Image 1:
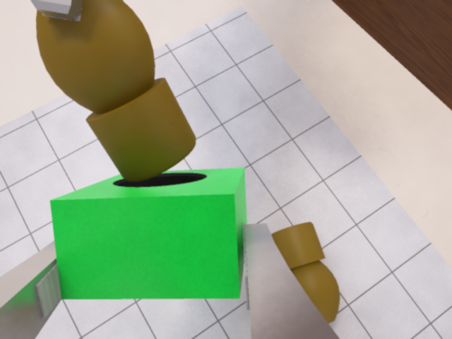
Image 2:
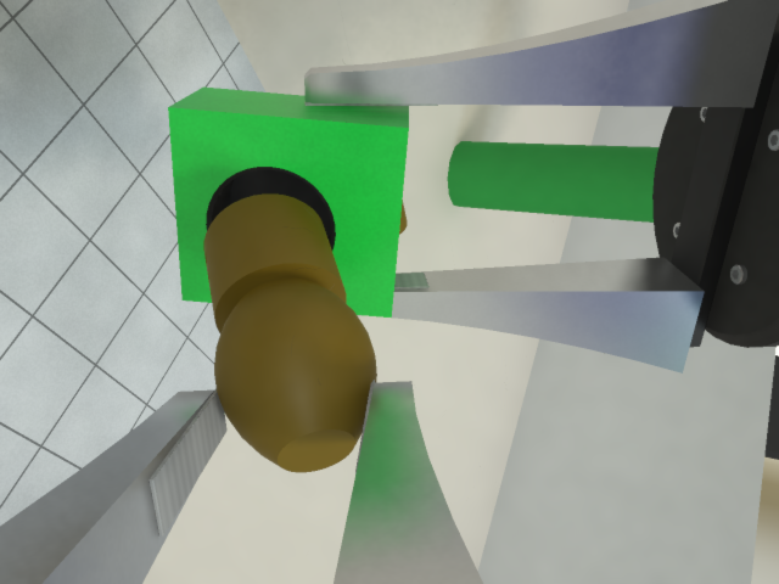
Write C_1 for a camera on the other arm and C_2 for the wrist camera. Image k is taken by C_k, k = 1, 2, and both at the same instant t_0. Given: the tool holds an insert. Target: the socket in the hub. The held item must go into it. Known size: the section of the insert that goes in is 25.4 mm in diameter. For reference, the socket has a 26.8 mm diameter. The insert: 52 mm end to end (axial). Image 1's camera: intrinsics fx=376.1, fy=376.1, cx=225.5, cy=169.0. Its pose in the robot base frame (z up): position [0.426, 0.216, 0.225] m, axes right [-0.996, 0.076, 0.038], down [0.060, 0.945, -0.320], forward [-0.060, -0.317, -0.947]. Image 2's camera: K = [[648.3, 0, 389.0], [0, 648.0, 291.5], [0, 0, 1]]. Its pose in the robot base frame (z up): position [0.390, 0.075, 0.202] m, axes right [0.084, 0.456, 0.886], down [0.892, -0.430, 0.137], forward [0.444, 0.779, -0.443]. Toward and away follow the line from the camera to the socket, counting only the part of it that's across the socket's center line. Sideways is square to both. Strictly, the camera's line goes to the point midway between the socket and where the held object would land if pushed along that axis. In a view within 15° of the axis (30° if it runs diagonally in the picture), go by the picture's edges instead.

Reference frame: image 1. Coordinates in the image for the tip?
(160, 158)
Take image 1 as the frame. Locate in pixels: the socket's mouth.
(160, 179)
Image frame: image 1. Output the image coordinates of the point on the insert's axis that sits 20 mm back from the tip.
(127, 100)
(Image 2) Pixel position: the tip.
(264, 238)
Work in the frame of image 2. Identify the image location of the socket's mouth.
(270, 230)
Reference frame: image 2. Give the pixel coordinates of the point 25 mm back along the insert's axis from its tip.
(286, 327)
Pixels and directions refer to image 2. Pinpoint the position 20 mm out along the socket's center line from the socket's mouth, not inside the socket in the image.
(251, 267)
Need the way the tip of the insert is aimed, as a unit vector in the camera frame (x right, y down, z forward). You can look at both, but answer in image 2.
[-0.28, -0.72, 0.63]
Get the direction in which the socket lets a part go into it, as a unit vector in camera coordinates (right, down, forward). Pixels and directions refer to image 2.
[0.03, -0.45, 0.89]
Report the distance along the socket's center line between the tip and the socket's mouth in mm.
6.4 mm
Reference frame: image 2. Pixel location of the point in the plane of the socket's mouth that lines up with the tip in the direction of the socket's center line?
(270, 228)
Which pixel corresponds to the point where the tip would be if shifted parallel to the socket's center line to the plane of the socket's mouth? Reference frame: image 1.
(162, 179)
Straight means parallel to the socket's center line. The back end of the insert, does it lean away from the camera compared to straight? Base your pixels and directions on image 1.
No
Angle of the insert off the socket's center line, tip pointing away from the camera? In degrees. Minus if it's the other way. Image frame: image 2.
-10
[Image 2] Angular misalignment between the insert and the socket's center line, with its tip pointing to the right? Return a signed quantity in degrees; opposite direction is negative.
-27
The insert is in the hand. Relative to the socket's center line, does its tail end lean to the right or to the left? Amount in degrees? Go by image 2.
right, 27°
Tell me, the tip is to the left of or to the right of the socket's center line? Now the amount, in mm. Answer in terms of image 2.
left, 0.3 mm
